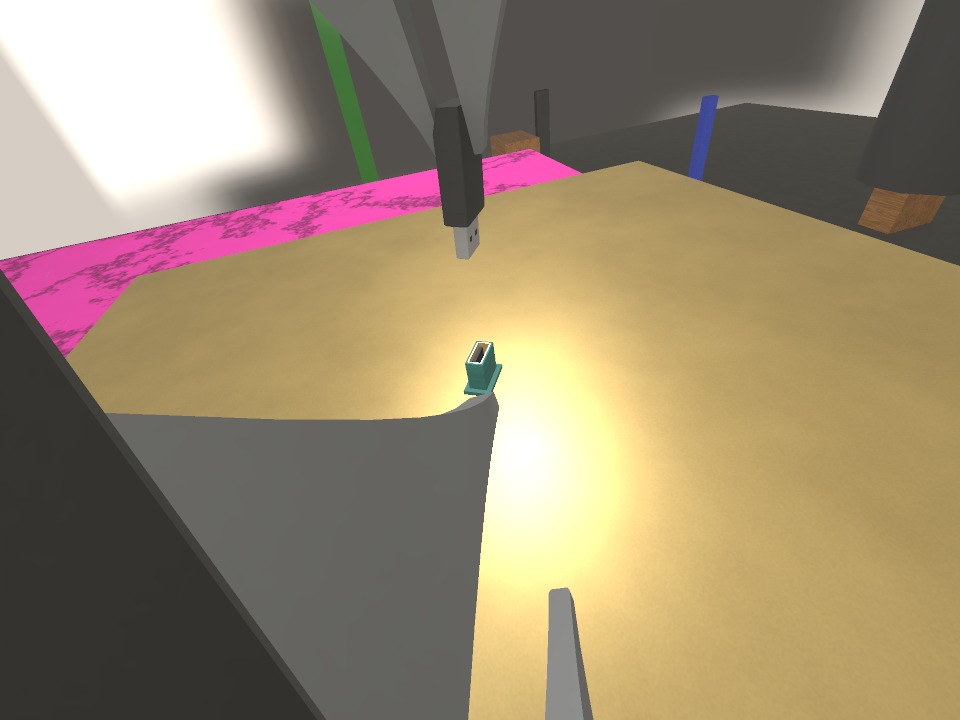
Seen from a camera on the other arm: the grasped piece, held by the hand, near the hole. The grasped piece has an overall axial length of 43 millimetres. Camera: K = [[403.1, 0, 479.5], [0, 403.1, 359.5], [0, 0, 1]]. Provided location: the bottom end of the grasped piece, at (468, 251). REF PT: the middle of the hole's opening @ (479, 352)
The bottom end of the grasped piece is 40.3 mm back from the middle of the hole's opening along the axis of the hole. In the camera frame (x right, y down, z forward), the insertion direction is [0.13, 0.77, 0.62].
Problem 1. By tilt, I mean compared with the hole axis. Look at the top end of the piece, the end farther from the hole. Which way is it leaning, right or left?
Right
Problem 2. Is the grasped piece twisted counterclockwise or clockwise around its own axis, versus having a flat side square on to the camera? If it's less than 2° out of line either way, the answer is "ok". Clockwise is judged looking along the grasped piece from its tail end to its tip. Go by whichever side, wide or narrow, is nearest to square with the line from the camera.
Clockwise
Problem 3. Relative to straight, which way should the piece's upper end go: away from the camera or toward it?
Its upper end should go away from the camera.
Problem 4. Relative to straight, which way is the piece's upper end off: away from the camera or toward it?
Its upper end is off toward the camera.
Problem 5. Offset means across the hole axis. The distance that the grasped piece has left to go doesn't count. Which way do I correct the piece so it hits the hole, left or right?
left
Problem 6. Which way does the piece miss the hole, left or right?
right
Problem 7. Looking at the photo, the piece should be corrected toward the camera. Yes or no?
Yes
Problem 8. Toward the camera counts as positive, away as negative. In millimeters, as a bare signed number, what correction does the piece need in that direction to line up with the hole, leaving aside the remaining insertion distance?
4.1
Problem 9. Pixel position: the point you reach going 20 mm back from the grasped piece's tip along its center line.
(463, 190)
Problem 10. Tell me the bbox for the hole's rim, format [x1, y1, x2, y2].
[468, 342, 489, 363]
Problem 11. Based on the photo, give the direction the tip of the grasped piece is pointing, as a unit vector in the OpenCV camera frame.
[0.07, 0.76, 0.65]
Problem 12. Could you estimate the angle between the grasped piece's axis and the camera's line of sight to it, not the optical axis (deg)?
65
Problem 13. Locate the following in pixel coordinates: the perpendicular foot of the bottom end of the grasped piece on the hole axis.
(463, 257)
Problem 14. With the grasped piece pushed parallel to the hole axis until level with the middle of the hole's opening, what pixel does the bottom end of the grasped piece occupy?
(483, 345)
